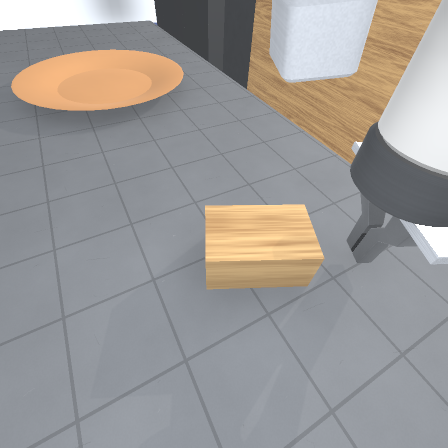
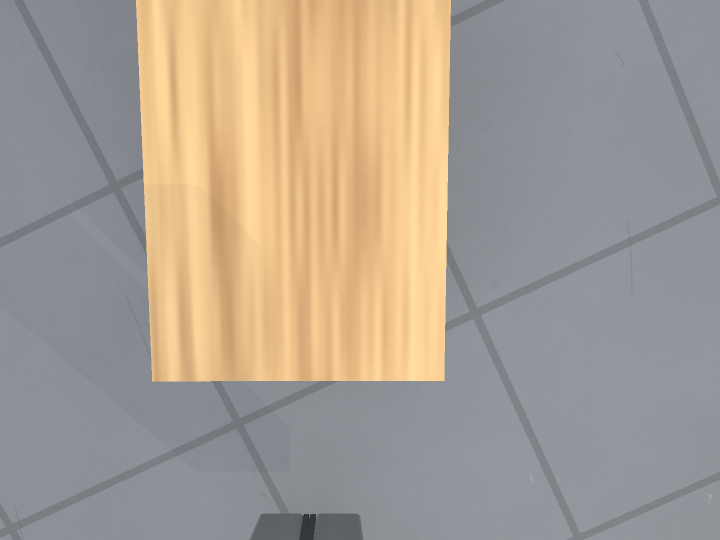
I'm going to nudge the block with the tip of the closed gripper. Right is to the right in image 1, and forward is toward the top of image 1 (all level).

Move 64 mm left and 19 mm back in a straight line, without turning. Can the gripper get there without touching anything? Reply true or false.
false
